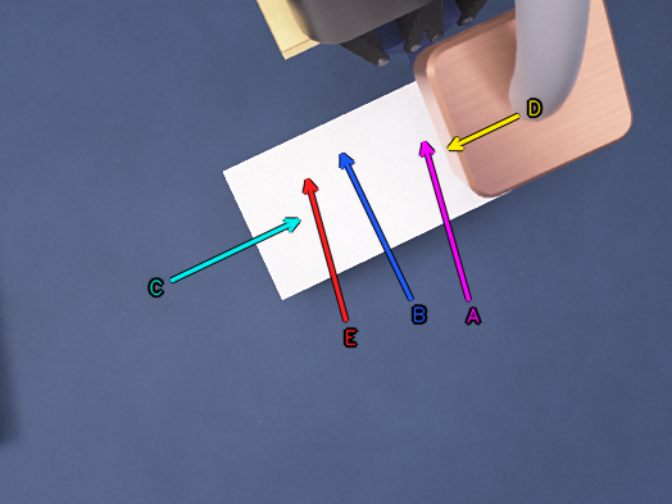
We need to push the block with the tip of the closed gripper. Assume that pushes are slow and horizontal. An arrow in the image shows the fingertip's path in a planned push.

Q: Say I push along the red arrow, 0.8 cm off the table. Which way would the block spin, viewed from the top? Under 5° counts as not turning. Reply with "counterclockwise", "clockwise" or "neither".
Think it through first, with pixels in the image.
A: The push goes from (345, 320) to (307, 180).
In the image, it goes mostly up.
The center of mass is at (372, 186).
The push's line passes left of the center of mass.
Pushing up, left of the center of mass, turns it clockwise.
Answer: clockwise
